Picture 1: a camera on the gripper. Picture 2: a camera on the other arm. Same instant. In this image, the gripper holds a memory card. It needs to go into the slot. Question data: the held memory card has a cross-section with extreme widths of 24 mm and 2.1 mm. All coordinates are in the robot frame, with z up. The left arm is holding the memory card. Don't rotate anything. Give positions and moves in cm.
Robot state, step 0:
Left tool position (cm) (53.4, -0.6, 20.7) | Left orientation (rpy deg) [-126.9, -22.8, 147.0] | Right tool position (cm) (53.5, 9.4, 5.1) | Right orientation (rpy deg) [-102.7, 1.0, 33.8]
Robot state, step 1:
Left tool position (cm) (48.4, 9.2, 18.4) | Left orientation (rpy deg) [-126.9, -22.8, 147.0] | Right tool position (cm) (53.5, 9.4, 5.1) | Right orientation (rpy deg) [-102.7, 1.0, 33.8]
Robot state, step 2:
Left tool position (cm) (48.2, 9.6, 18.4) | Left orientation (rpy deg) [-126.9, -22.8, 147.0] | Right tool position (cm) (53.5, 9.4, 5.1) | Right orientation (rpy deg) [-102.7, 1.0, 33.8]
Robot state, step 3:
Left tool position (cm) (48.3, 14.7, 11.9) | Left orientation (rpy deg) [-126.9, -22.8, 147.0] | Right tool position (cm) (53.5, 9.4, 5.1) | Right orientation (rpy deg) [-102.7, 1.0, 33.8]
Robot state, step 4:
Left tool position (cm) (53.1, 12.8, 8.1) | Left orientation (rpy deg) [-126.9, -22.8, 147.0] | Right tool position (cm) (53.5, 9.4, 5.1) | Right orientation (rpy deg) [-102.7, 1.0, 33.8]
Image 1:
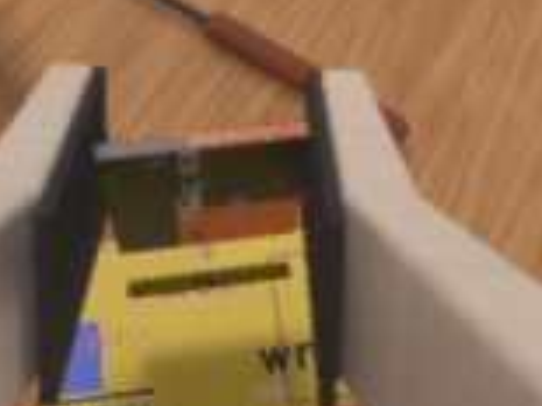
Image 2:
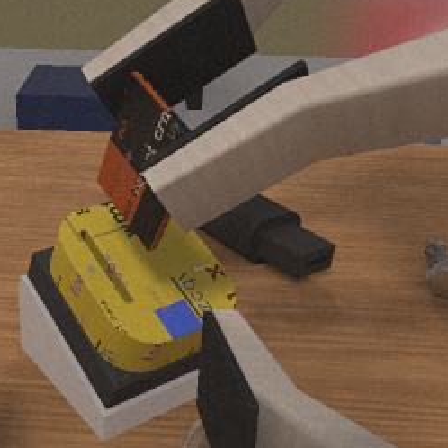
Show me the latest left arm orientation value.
[-126.9, -22.8, 147.0]
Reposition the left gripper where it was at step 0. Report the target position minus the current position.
(0.3, -13.4, 12.6)
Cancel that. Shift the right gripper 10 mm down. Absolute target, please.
(53.5, 9.4, 4.1)
